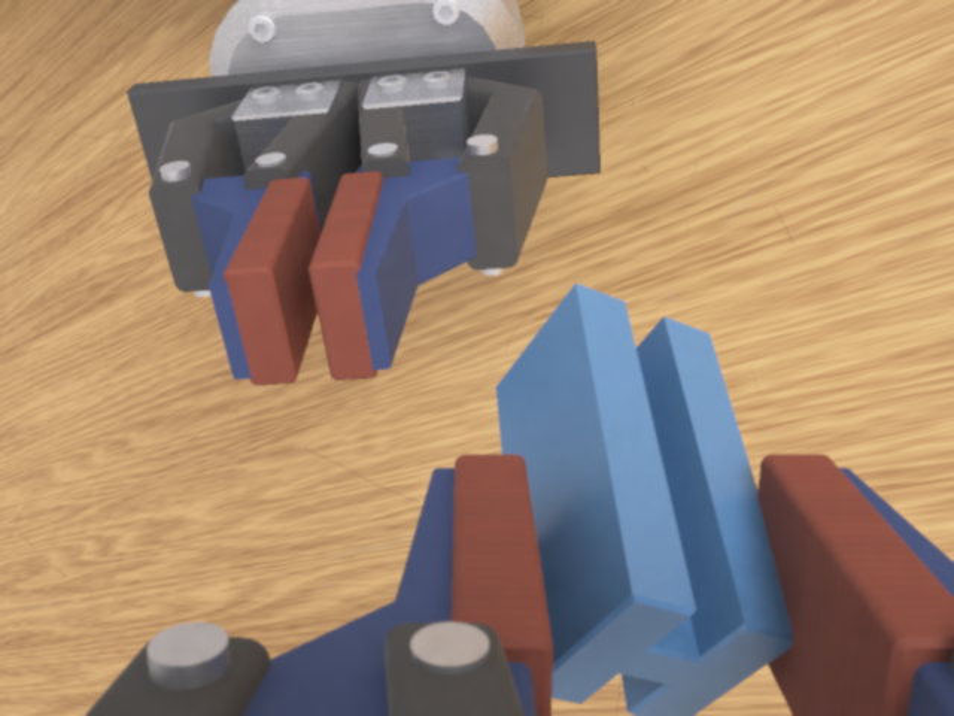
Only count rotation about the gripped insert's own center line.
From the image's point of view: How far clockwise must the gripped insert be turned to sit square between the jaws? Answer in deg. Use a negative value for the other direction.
-27.3

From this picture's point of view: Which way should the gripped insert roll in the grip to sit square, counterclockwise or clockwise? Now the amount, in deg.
Counterclockwise, 27.3°

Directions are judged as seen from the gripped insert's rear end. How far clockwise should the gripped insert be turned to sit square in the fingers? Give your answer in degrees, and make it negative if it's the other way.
-27.3
